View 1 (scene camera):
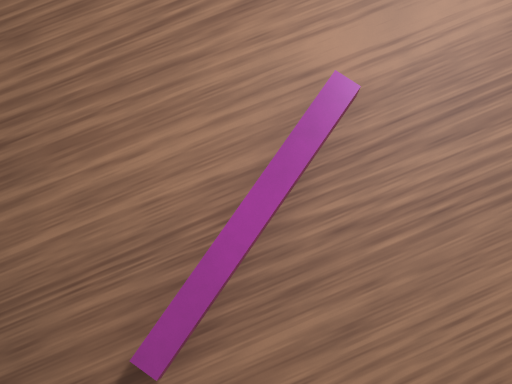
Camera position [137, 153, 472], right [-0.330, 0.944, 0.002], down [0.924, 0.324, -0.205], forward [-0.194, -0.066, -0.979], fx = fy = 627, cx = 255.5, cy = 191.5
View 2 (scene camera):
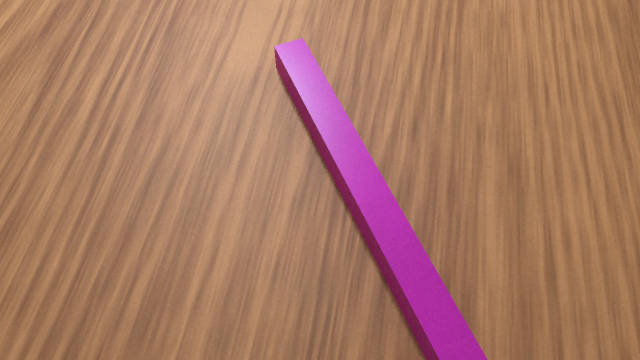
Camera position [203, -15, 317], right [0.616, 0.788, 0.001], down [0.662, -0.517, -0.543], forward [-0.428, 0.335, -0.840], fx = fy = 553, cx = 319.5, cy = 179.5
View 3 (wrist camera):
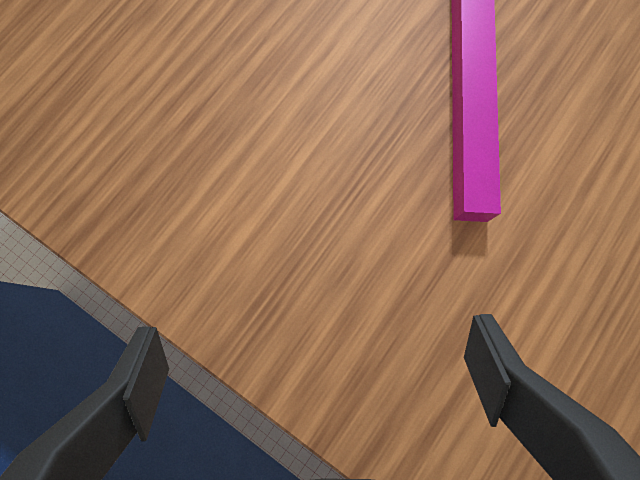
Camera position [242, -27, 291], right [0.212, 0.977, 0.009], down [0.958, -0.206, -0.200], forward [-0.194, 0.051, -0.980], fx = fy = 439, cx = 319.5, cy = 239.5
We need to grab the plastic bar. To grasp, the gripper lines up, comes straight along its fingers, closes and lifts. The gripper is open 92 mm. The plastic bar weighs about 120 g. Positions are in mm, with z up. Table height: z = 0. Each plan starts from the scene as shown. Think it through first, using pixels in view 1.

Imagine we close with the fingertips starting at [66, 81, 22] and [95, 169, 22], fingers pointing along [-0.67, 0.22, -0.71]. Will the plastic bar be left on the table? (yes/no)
Open fingertips: [193, 196] and [294, 273]
Their height above the table: 22 mm
Way in: clear.
The fingers overlap it by 10 mm from their tips.
Width at the pads: 23 mm
Once gripped, the pads press on it about 5° from head-on.
Weight: about 120 g
Center of mass: [250, 219]
The pads can hold that.
Answer: no

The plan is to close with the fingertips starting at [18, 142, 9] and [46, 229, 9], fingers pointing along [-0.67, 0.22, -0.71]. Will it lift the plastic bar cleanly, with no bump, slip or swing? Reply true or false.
Open fingertips: [291, 166] and [391, 239]
Their height above the table: 9 mm
Way in: a finger hits the plastic bar at [266, 185].
Answer: false

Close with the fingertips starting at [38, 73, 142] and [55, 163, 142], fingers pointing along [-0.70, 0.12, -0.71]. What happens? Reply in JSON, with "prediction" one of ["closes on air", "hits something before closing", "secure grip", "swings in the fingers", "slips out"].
Open fingertips: [176, 103] and [322, 182]
Their height above the table: 142 mm
Way in: clear.
Between the pads: nothing. They close 160 mm to the side of it.
Answer: {"prediction": "closes on air"}

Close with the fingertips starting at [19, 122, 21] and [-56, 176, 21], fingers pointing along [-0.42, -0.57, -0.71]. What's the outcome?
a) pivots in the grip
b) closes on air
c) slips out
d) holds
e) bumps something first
Open fingertips: [266, 155] and [366, 89]
Their height above the table: 21 mm
Way in: a finger hits the plastic bar at [271, 173].
Answer: e

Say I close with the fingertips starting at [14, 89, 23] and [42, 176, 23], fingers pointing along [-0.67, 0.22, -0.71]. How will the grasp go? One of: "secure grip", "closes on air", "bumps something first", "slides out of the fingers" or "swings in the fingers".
Open fingertips: [227, 135] and [327, 208]
Their height above the table: 23 mm
Way in: clear.
The fingers overlap it by 8 mm from their tips.
Width at the pads: 23 mm
Once gripped, the pads press on it about 5° from head-on.
Weight: about 120 g
Center of mass: [250, 219]
The pads can hold that.
Answer: secure grip
